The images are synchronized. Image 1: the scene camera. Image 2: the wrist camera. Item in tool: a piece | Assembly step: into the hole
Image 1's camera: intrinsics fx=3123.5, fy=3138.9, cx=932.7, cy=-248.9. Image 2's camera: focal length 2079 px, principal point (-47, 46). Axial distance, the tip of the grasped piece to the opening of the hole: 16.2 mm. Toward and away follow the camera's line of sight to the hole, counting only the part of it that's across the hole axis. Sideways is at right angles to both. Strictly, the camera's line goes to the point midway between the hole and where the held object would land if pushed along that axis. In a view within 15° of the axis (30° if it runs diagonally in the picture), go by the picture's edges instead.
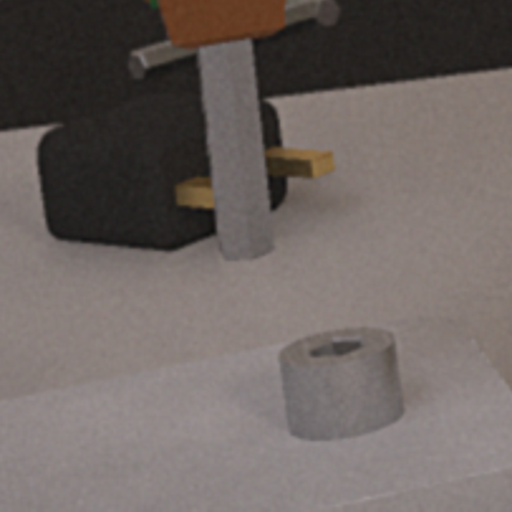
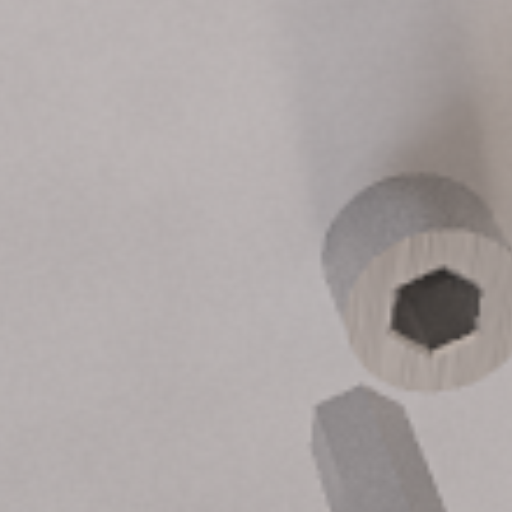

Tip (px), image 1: (247, 253)
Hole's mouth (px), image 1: (336, 346)
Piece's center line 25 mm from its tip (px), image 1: (227, 81)
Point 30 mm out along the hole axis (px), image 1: (309, 143)
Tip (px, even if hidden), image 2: (354, 422)
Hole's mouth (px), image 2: (438, 312)
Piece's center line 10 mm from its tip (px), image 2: (383, 499)
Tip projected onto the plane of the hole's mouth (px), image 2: (317, 320)
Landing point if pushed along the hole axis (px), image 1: (262, 363)
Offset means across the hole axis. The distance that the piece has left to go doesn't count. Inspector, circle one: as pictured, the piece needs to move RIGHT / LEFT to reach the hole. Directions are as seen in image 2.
Right
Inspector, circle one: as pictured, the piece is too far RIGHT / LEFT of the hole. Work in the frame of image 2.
Left
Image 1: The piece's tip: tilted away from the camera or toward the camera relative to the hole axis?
Away
